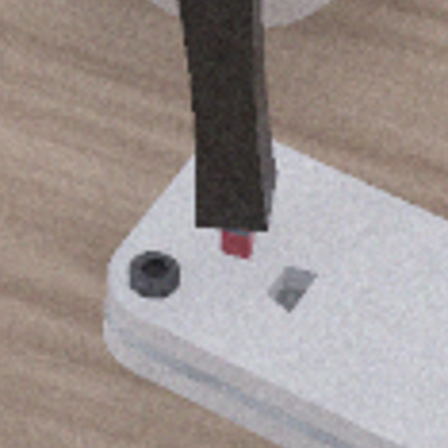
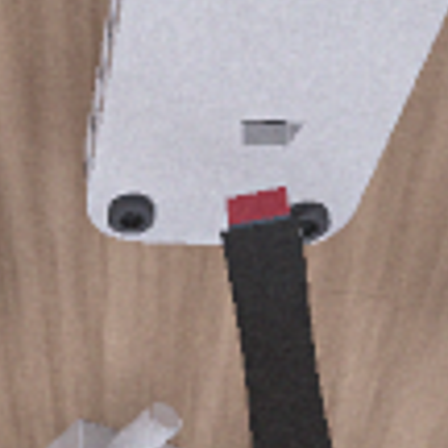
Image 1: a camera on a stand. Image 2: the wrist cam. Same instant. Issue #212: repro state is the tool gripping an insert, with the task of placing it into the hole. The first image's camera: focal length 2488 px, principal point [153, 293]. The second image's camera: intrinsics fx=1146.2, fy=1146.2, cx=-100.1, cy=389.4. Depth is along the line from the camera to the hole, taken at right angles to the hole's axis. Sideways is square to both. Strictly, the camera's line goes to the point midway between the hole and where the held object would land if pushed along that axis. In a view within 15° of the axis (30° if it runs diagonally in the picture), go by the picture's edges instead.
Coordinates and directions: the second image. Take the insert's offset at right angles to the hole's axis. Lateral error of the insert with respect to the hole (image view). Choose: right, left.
Left
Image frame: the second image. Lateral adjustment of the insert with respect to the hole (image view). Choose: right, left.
Right
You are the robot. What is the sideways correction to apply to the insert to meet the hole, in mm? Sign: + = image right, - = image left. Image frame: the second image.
+2 mm
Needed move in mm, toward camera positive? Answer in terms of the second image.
6 mm
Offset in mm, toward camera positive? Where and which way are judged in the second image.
-6 mm
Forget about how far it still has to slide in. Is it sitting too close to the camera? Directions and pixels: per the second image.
No
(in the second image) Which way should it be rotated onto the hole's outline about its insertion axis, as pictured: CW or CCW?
CW
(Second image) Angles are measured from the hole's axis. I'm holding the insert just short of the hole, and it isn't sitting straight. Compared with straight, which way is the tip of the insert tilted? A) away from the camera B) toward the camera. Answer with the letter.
B
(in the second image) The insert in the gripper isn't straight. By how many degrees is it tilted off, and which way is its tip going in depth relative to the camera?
9°, tip toward the camera
